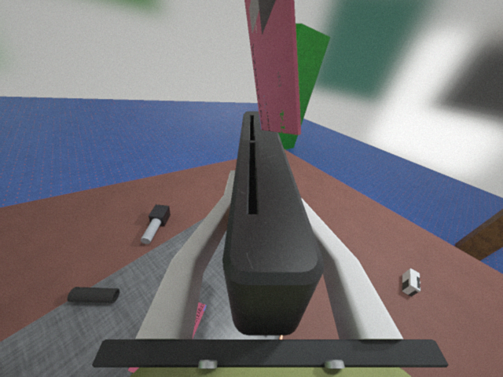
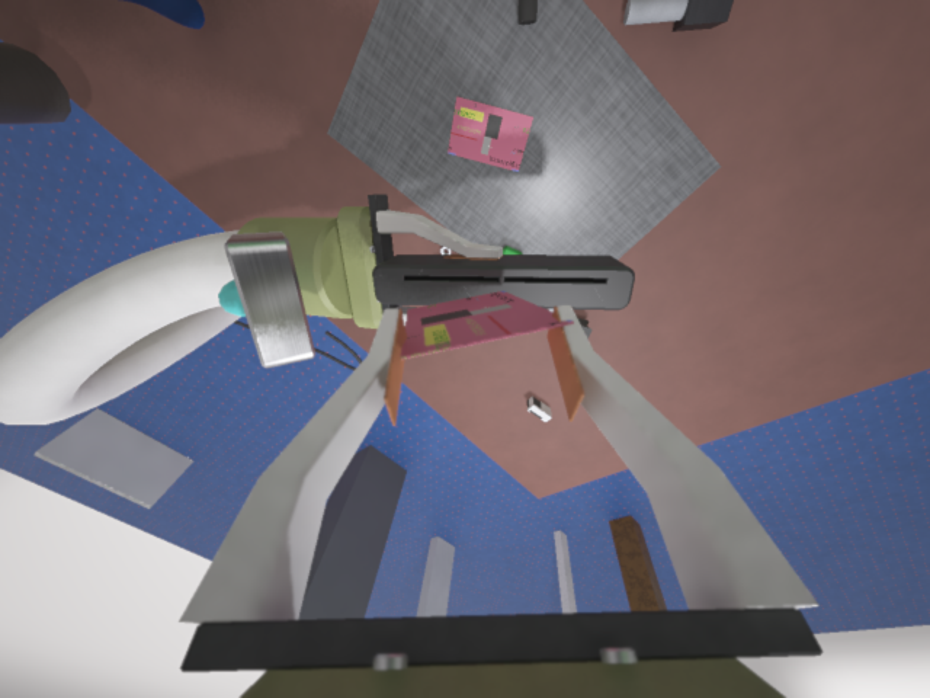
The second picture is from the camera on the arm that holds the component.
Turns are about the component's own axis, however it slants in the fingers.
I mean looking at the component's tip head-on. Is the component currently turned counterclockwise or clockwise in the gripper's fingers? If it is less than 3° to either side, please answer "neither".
clockwise
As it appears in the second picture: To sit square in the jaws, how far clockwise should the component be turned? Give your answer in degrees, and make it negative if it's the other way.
9
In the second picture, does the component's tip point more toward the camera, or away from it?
away
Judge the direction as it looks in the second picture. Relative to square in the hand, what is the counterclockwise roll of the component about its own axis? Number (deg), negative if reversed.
9
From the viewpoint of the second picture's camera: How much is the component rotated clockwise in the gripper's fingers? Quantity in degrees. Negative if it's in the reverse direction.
-9
